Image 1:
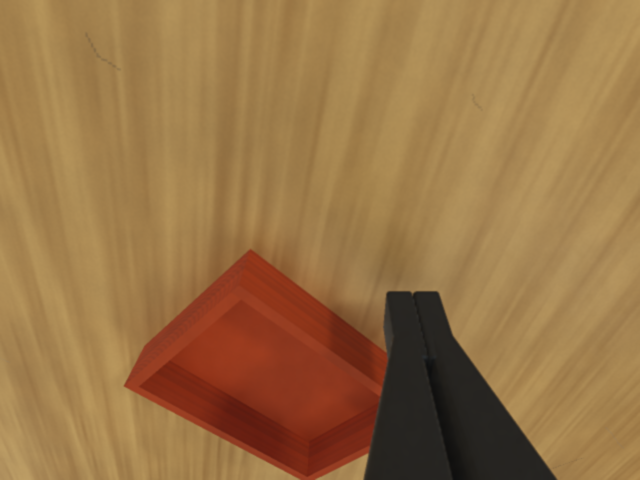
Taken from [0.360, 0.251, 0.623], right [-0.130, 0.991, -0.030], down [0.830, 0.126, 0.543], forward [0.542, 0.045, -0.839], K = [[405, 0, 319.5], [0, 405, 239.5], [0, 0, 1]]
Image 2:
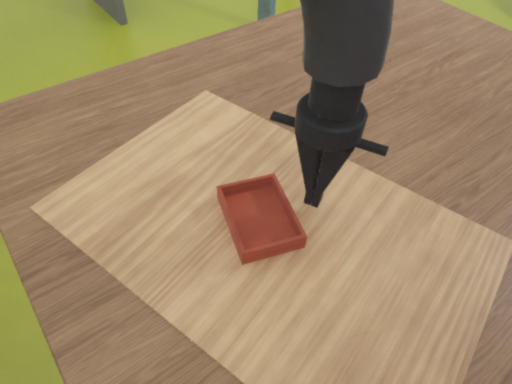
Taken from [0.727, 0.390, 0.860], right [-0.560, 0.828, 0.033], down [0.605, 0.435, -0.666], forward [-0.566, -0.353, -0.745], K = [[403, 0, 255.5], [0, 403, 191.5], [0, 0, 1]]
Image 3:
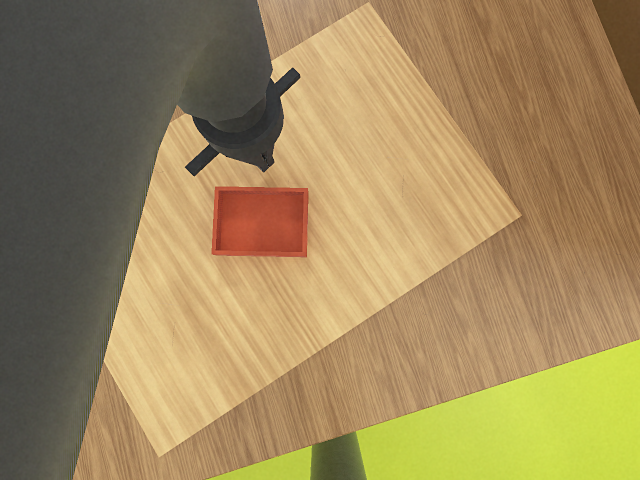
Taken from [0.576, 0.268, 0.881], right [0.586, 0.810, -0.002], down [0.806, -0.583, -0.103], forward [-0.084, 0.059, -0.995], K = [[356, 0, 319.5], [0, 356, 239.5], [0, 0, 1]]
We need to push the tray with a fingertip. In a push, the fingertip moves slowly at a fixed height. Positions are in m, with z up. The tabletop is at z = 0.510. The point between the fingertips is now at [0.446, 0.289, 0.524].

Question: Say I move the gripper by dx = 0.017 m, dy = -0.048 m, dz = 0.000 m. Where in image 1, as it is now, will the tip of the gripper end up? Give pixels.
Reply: [259, 329]

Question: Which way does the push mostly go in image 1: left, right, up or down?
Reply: left

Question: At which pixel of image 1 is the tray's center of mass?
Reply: [283, 375]

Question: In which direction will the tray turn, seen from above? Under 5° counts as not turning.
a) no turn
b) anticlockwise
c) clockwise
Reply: b

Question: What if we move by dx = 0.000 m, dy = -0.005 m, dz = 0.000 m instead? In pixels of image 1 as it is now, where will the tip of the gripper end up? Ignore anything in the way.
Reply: [395, 308]

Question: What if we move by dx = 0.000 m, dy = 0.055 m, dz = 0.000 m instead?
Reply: [571, 329]
